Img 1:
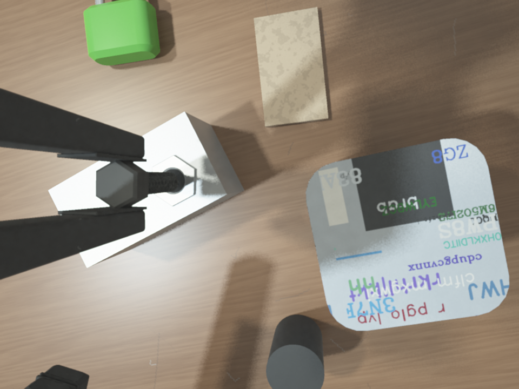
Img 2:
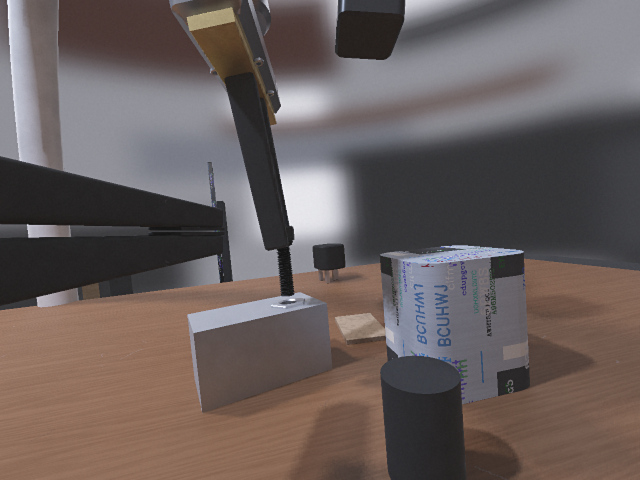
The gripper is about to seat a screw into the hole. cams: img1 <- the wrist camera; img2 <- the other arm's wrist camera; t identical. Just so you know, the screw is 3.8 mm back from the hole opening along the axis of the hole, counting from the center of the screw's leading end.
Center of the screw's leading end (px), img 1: (168, 182)
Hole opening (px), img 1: (172, 180)
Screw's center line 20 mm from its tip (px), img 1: (144, 183)
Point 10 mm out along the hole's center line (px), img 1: (162, 181)
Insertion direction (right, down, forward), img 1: [0.15, -0.05, 0.99]
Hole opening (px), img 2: (288, 301)
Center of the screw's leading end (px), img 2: (287, 295)
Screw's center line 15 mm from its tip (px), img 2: (285, 268)
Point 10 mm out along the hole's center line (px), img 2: (286, 283)
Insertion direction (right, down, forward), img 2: [0.09, 0.99, 0.06]
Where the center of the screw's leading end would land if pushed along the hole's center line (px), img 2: (288, 301)
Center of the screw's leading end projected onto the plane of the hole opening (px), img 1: (172, 181)
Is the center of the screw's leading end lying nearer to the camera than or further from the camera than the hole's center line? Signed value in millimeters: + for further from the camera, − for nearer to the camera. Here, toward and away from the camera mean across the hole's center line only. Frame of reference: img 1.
0
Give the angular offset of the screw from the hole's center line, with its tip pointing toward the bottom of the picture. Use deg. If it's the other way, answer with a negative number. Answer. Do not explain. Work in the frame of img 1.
0
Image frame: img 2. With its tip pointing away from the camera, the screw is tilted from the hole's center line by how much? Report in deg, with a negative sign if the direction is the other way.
0
